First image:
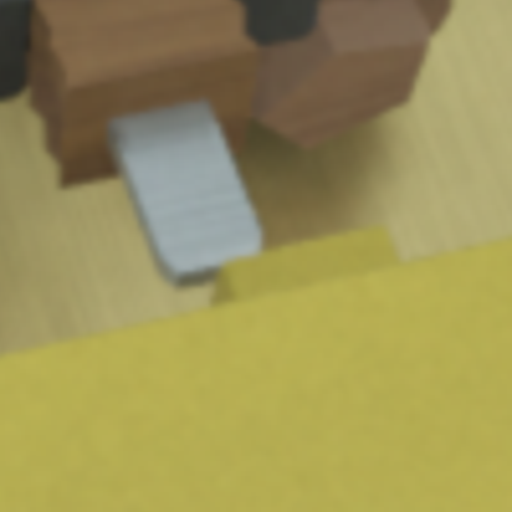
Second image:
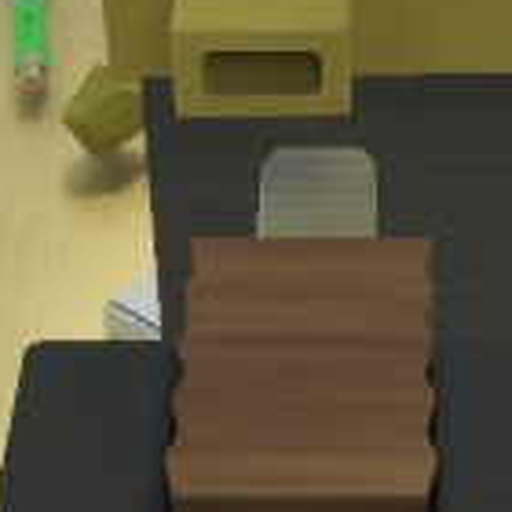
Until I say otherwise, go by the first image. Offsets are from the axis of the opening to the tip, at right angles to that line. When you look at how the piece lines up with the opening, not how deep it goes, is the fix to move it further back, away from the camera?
No
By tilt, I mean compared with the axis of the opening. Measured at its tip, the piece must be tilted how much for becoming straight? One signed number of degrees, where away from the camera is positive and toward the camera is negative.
+6°
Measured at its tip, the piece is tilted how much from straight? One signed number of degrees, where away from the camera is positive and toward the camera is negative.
-6°
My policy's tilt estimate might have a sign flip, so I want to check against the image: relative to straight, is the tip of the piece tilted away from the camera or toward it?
The tip is tilted toward the camera.
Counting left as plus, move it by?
-6.2 mm
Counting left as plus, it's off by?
6.2 mm
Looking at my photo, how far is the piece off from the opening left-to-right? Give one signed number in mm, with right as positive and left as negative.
-6.2 mm
